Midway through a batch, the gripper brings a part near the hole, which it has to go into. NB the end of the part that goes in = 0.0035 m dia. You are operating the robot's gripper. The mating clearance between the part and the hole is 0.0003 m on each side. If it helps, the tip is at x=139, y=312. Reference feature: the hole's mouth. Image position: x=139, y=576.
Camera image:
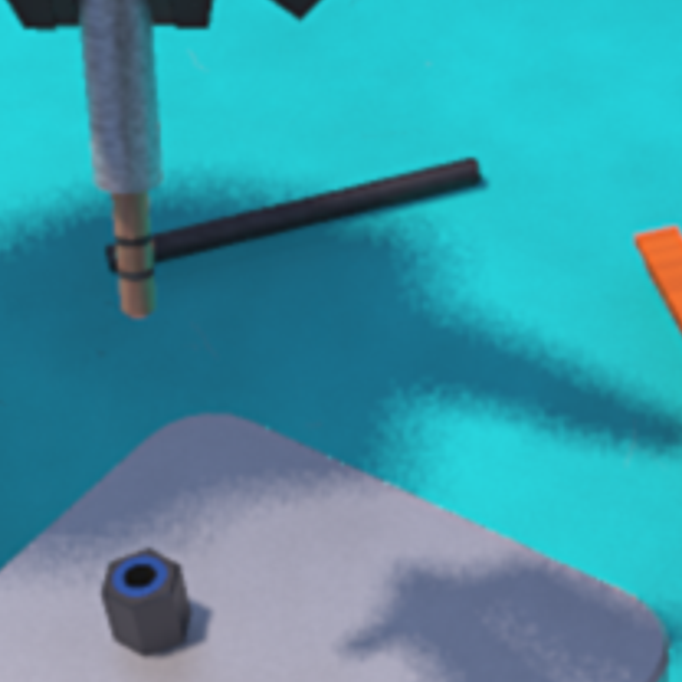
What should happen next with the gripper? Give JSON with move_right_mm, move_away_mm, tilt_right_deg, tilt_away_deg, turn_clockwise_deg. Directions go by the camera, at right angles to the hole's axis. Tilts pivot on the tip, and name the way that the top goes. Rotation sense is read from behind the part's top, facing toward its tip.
{"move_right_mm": -6.7, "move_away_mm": 6.3, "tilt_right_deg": -8, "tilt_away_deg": -11, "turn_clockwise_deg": 0}
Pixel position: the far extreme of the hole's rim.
x=137, y=564
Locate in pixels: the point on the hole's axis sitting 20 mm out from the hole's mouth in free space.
x=108, y=454
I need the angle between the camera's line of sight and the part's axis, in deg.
64.2
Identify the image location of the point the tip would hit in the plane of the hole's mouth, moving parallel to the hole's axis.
x=204, y=600
